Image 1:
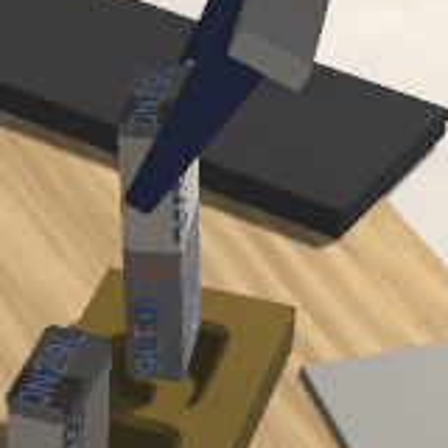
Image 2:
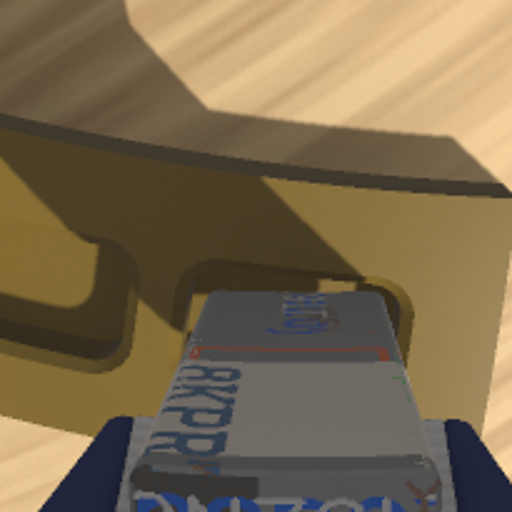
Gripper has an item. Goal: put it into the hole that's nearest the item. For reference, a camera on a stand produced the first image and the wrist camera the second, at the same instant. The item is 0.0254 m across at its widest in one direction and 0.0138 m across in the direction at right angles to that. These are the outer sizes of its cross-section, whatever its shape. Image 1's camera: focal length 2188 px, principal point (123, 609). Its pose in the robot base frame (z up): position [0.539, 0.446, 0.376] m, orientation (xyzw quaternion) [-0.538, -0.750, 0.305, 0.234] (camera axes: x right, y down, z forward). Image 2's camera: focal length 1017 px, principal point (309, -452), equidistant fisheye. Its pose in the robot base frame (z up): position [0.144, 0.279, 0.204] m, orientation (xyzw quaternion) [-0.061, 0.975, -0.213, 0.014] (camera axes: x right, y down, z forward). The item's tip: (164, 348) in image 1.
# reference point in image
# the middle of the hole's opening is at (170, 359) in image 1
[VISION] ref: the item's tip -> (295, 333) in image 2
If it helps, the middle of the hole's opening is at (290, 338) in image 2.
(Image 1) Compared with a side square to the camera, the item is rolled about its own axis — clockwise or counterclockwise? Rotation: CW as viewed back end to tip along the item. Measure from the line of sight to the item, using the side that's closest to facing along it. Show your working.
Across its tip, its midline runs from (137, 345) to (190, 350)
Square to the camera, that would run from (137, 349) to (191, 347)
So it's rolled about 11° clockwise
Final answer: Clockwise
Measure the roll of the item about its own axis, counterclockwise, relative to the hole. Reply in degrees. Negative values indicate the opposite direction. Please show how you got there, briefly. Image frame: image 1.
Across its tip, its midline runs from (137, 345) to (190, 350)
Matched to the hole, that would run from (138, 343) to (189, 352)
So it's rolled about 7° counterclockwise
Final answer: 7
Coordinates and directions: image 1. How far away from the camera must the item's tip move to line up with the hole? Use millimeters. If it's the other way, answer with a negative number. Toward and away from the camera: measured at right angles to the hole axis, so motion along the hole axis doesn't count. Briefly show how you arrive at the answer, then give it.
Image 1: tip at (164, 348), hole at (170, 359)
Image 2: tip at (295, 333), hole at (290, 338)
Let g be the gap along the axis, d the offset away from image 1's camera, and s the offset to the right in image 1
s ≈ -1.6 mm
In image 1 it looks 2.5 mm out along the axis: 0.79 g + 0.62 d = 2.5
In image 2 it looks 0.7 mm across the axis (right is positive): 0.98 d + 0.2 s = 0.7
Solving: g = 2.3 mm, d = 1.0 mm
Final answer: -1.0
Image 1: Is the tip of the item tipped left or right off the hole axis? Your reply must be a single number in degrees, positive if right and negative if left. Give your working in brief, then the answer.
Tip at (164, 348)
50 mm back along its center line: (160, 168)
If it were straight, that would be at (172, 170)
The difference has a component of 12.3 px left
At about 4.49 px/mm, that's 12.3 / 4.49 = 2.7 mm
Its back end leans asin(2.7 / 50) = 3° that way, so its tip points right
Final answer: 3
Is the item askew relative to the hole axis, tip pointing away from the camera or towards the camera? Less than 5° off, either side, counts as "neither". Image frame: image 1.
neither
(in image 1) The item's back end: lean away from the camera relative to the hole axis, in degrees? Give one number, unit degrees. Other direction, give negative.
1
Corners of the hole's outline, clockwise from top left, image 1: (150, 312), (228, 329), (190, 407), (110, 389)
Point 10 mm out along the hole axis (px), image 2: (288, 361)
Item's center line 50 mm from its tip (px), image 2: (288, 459)
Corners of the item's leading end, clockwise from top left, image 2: (209, 292), (380, 293), (380, 371), (210, 370)
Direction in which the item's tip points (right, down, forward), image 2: [0.00, 0.47, 0.88]
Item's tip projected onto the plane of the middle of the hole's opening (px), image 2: (295, 328)
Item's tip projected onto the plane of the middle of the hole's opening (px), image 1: (163, 356)
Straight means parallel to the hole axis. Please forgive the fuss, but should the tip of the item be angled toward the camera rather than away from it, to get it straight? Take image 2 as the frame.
Yes
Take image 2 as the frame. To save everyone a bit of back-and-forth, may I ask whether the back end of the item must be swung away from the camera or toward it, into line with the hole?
Away
